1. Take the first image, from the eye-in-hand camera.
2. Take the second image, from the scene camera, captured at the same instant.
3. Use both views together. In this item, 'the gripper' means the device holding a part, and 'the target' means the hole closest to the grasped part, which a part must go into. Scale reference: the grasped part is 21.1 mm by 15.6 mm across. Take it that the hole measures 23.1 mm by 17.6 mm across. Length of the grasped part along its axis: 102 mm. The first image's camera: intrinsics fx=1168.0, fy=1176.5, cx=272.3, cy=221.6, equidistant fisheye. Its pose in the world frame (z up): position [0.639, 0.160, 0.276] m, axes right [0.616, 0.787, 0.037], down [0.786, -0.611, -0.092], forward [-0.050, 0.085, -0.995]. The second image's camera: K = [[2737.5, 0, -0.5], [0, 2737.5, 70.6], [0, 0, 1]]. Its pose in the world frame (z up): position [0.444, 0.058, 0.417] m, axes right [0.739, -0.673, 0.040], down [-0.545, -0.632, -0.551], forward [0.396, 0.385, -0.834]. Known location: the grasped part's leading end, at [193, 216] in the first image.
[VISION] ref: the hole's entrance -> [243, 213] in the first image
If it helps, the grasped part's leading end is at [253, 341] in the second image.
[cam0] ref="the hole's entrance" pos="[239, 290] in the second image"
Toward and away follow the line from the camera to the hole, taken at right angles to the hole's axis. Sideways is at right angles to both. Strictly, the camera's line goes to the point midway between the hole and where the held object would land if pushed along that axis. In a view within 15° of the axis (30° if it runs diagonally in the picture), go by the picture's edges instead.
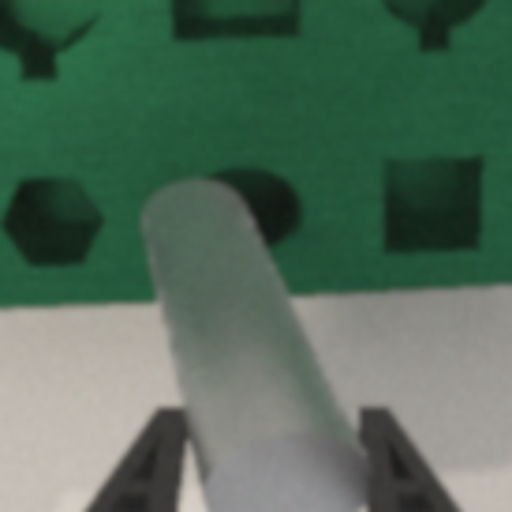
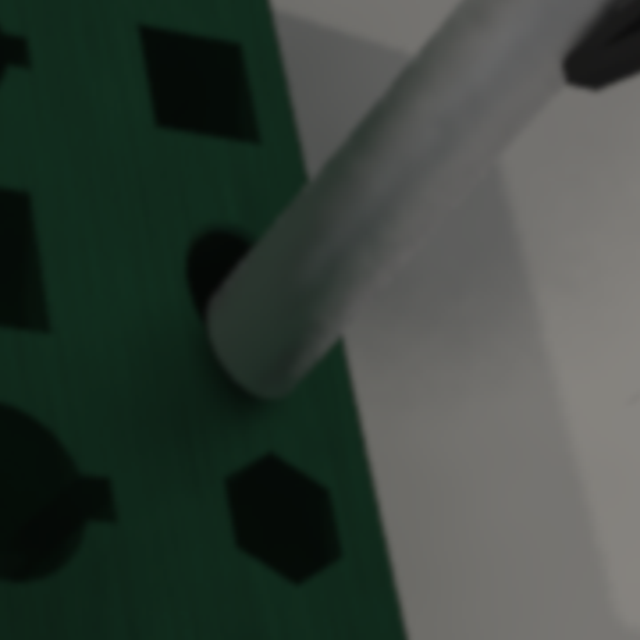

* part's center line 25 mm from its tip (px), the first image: [209, 261]
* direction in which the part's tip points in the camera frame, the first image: [-0.17, -0.32, 0.93]
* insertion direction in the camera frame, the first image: [-0.05, -0.33, 0.94]
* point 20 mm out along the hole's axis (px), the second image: [306, 227]
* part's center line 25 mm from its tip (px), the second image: [335, 246]
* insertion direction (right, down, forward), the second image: [-0.45, 0.53, 0.72]
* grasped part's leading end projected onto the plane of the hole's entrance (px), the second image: [248, 345]
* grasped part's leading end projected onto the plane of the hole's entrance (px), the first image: [194, 214]
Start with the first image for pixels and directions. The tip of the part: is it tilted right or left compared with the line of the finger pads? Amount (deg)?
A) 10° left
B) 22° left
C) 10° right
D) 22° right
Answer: A
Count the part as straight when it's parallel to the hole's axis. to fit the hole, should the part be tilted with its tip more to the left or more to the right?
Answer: right
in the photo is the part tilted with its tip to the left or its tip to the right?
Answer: left
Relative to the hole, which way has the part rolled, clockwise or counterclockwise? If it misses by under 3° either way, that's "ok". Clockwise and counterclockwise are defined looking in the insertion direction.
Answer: ok
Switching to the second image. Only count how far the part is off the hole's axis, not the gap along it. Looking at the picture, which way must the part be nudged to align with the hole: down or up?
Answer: Up
